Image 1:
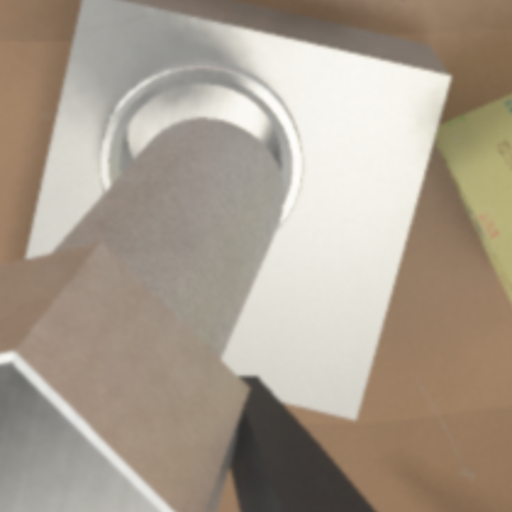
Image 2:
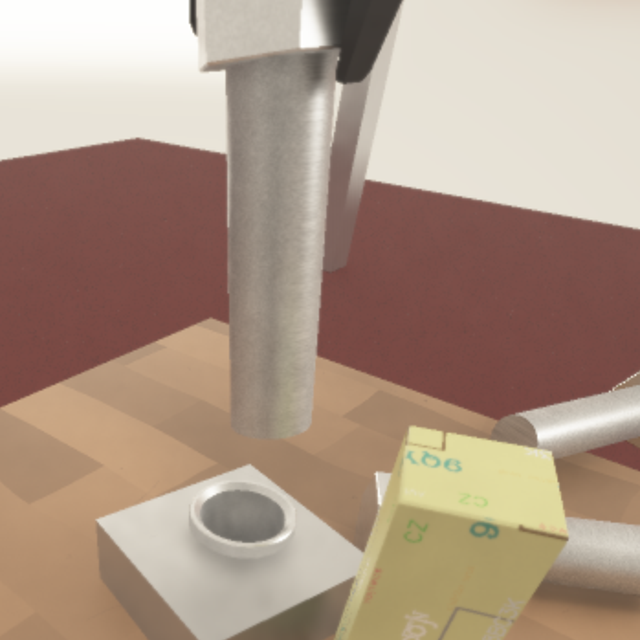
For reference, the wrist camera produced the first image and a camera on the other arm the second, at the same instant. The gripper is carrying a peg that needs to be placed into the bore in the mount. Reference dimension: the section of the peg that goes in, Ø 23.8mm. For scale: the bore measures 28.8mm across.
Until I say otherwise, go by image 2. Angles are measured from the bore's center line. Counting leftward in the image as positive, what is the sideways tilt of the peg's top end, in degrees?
7°

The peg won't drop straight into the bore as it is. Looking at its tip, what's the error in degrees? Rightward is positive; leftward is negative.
+7°

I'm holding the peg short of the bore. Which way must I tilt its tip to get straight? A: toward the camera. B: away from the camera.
B

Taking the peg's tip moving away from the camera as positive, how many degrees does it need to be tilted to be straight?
6°

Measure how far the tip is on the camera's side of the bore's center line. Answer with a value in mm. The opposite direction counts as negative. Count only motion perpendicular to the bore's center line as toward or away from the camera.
-3.2
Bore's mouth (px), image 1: (200,166)
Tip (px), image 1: (207,192)
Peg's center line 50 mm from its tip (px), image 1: (134,307)
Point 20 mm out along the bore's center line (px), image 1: (197,200)
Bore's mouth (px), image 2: (243,510)
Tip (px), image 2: (270,422)
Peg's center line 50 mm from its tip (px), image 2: (275,231)
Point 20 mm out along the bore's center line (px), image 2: (250,459)
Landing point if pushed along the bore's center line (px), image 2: (256,506)
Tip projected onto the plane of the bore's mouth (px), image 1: (210,138)
